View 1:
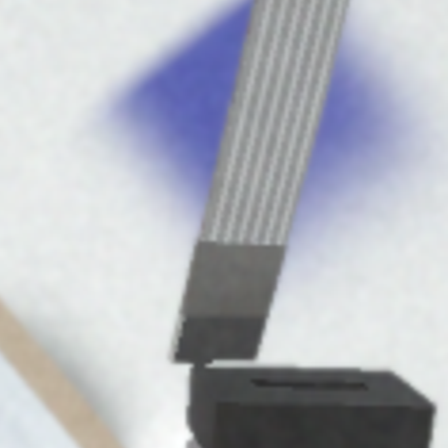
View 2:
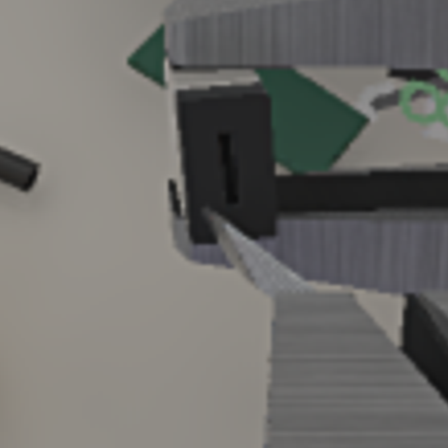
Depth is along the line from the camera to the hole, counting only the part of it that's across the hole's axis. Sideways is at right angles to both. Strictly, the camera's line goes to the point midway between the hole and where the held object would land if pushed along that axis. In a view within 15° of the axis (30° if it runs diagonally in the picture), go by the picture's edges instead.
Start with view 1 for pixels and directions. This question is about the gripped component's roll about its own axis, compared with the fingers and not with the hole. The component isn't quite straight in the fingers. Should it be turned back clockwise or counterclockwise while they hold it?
It should be turned back clockwise, 30 degrees.

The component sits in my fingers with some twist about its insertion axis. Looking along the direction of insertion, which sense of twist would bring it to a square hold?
Clockwise

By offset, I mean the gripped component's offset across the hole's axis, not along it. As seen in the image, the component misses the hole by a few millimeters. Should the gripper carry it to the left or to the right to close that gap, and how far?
To the right, 8.0 mm

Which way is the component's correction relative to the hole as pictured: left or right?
Right

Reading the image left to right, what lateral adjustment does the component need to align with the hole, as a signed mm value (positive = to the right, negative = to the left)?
+8.0 mm

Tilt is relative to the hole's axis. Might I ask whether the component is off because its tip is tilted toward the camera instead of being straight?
No

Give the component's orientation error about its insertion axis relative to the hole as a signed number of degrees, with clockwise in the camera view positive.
-23°

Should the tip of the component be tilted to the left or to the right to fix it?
The tip should be tilted to the right.
